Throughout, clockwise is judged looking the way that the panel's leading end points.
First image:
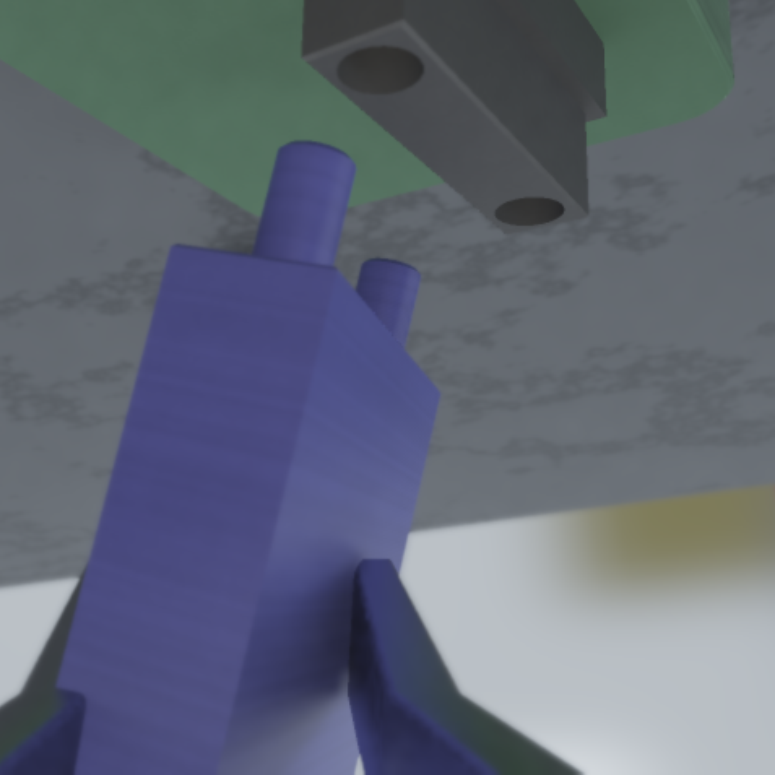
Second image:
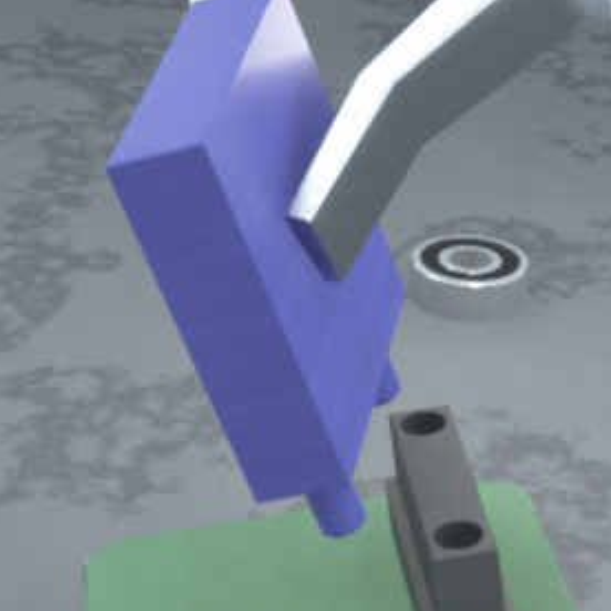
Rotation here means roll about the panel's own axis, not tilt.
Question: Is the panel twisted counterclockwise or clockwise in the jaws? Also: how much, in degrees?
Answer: Counterclockwise, 20°
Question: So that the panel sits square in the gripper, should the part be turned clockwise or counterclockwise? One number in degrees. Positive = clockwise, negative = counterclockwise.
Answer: 20
